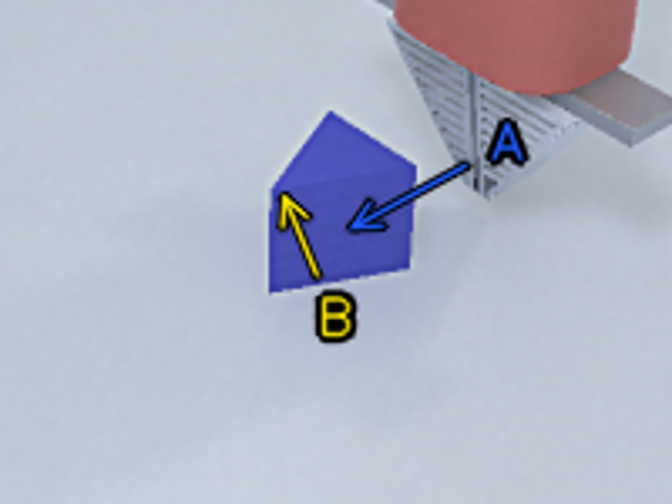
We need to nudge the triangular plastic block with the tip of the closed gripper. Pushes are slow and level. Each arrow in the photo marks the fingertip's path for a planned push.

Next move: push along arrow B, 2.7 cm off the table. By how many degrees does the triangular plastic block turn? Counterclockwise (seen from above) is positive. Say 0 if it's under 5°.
-44
